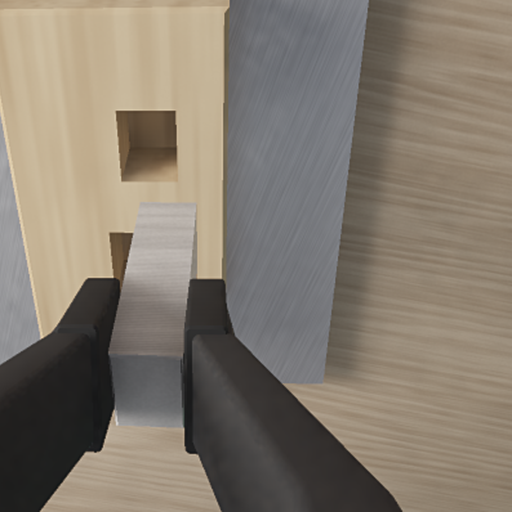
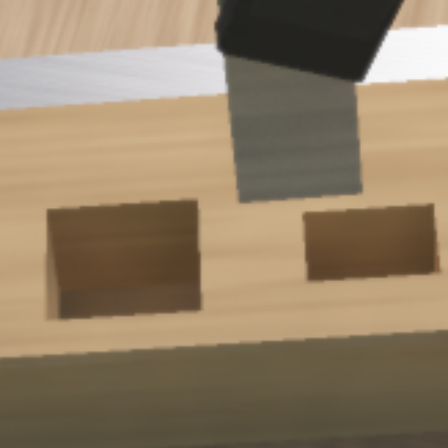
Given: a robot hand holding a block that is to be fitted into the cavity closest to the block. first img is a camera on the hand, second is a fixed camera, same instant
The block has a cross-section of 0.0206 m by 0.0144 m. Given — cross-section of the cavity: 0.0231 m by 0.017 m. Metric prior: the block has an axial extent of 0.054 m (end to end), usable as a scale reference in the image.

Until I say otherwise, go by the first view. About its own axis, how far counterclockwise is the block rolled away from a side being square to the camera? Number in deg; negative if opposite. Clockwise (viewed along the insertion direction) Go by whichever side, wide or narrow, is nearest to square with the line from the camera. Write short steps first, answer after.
Across its tip, its midline runs from (144,233) to (195,234)
Square to the camera, that would run from (144,230) to (195,237)
So it's rolled about 8° counterclockwise
Answer: 8
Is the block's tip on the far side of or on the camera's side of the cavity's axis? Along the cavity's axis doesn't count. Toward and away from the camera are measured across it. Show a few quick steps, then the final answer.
The first view: tip at (169,233), cavity at (147,147)
The second view: tip at (298,170), cavity at (370,242)
Let g be the gap along the axis, d the offset away from the first view's camera, and s the offset to the right in the first view
s ≈ 9.6 mm
In the first view it looks 21.3 mm out along the axis: 0.47 g + 0.88 d - 0.04 s = 21.3
In the second view it looks 12.6 mm out along the axis: 0.69 g + 0.1 d - 0.72 s = 12.6
Solving: g = 26.8 mm, d = 10.3 mm
Answer: far side
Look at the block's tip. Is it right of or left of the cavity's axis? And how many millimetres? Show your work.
Tip at (169,233), cavity at (147,147)
Gap along the axis ≈ 26.7 mm
Pushed straight in, it lands at (175,182)
Its miss has a component of 32.9 px right
Scale that way ≈ 3.42 px/mm
Offset = 32.9 / 3.42 = 9.6 mm
Answer: 9.6 mm right
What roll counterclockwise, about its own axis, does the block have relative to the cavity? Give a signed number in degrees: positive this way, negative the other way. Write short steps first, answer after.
Across its tip, its midline runs from (144,233) to (195,234)
Matched to the cavity, that would run from (144,233) to (195,234)
So it's rolled about 0°
Answer: 0
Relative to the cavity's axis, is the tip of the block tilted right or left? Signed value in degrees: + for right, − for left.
1
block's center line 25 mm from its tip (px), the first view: (161,296)
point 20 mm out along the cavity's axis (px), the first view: (140,182)
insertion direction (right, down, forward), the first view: [0.06, -0.53, 0.85]
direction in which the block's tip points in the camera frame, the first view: [0.08, -0.54, 0.84]
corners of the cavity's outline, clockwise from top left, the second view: (302,212), (433,203), (440,273), (307,282)
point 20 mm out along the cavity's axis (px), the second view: (367,161)
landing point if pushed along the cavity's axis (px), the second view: (305,279)
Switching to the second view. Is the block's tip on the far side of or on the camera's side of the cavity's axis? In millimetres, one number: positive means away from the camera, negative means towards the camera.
-7.9
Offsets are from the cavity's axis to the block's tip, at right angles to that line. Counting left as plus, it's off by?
11.6 mm
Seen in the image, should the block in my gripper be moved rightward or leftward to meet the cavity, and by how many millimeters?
Rightward, 11.6 mm
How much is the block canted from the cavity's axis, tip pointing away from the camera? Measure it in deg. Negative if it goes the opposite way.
-1
